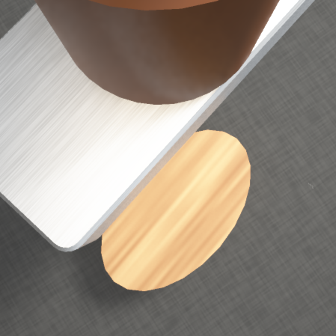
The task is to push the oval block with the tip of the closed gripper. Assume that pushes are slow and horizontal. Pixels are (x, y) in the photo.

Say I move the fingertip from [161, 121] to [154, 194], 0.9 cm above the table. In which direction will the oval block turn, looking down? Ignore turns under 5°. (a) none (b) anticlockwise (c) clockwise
b
